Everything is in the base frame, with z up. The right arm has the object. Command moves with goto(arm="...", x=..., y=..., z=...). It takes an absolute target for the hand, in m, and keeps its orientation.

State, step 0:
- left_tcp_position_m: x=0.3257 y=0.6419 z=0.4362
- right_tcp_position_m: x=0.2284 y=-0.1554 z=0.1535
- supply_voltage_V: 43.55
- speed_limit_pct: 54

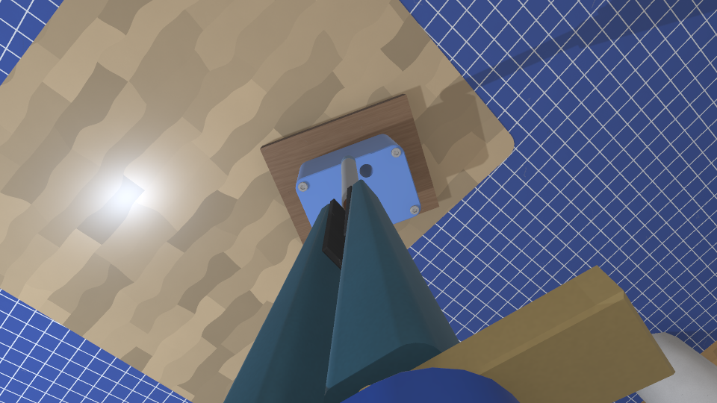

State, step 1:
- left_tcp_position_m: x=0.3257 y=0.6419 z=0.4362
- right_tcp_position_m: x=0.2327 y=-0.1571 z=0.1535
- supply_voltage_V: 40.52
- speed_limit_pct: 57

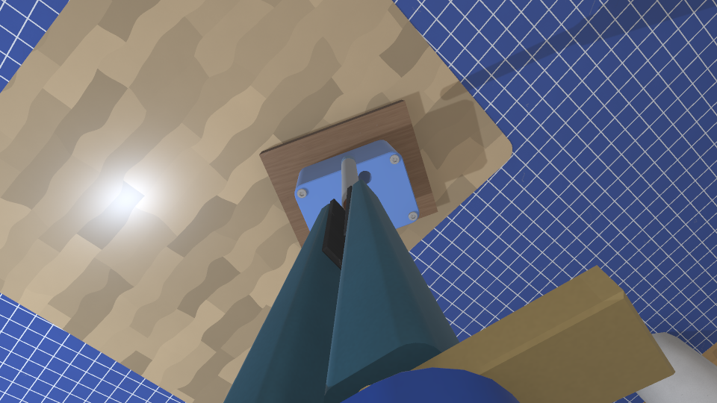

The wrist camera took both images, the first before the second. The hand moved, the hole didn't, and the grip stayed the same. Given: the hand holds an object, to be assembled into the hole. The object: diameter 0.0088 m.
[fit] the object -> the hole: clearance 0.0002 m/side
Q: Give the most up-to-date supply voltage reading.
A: 40.52 V
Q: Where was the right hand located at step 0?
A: x=0.2284 y=-0.1554 z=0.1535
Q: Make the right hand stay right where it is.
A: goto(arm="right", x=0.2327, y=-0.1571, z=0.1535)
